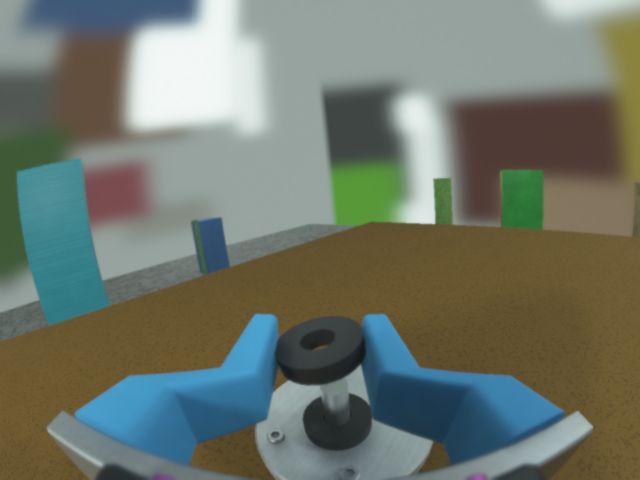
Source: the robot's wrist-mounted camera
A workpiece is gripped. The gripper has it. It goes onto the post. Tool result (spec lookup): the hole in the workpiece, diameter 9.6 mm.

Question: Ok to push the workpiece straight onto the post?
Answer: Not yet. Tilt the workpiece's upper end 8° to the right, pivoting on its leading end. Move the workpiece 2.3 mm to the right and 3.3 mm away from the viewer. Then guide it straight on.
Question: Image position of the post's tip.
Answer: (334, 385)
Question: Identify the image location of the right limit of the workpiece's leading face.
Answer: (365, 345)
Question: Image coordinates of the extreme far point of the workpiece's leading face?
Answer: (320, 333)
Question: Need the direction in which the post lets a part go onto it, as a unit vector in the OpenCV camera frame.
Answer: [0.10, 0.97, 0.20]
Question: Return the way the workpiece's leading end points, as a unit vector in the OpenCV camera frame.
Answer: [0.23, 0.95, 0.20]
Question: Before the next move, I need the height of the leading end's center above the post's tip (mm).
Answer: 15.2 mm
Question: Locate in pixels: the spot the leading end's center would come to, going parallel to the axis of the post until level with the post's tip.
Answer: (327, 393)
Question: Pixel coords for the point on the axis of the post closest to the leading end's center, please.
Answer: (330, 348)
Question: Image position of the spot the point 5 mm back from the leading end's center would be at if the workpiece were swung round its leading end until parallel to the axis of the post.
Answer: (320, 341)
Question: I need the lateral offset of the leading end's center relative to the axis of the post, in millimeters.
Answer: 4.0 mm
